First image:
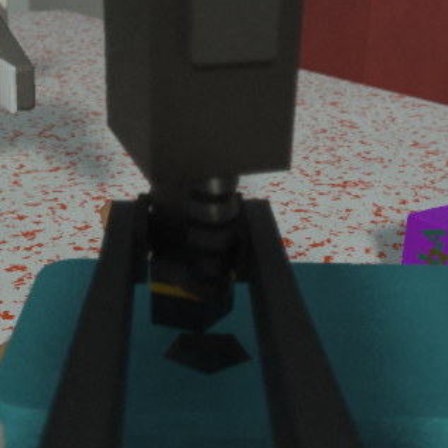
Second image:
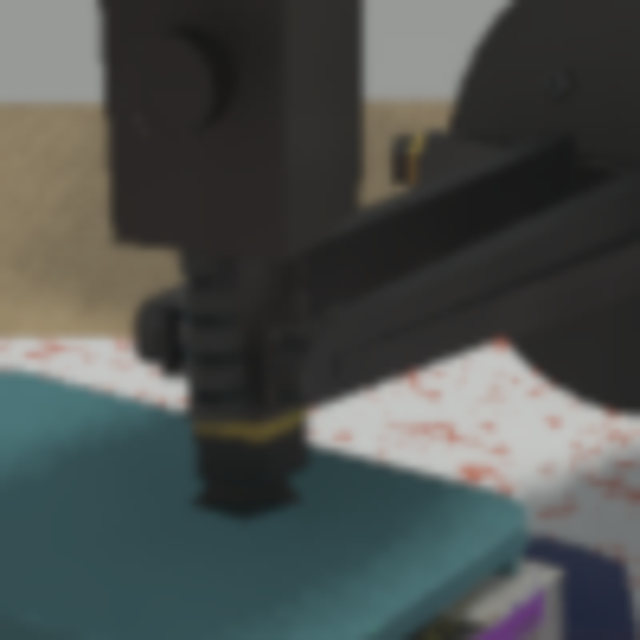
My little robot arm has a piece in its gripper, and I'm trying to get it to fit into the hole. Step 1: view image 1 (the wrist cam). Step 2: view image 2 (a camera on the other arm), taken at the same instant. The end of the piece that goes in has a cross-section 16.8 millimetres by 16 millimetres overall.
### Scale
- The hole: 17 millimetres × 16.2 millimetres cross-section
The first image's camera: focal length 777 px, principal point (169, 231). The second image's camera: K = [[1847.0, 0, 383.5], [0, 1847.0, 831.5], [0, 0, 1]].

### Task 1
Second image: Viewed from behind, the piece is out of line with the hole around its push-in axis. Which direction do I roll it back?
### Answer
Clockwise
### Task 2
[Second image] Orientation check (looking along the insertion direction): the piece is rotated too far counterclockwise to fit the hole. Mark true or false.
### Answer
True
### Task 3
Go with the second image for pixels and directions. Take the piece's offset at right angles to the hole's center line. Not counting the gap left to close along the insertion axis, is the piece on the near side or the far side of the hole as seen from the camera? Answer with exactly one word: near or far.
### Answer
near
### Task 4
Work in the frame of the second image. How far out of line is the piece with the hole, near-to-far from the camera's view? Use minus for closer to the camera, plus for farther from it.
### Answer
-5.5 mm
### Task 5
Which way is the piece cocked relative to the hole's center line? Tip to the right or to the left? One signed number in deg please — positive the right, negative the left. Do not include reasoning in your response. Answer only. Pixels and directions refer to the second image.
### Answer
-3
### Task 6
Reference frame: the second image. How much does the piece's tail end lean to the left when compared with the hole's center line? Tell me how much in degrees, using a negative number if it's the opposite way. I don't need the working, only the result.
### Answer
-3
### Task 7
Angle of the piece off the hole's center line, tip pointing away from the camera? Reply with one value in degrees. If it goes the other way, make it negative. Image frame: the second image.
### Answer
-3
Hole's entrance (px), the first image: (207, 351)
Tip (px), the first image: (188, 311)
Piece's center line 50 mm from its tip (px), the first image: (193, 54)
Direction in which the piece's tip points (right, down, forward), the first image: [-0.01, 0.90, 0.43]
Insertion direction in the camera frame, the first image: [-0.01, 0.93, 0.36]
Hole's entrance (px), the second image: (247, 495)
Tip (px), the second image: (247, 469)
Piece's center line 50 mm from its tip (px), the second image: (239, 96)
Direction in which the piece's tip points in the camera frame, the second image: [-0.02, 0.85, 0.52]
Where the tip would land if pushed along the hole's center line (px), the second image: (251, 510)
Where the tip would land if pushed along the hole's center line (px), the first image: (187, 340)
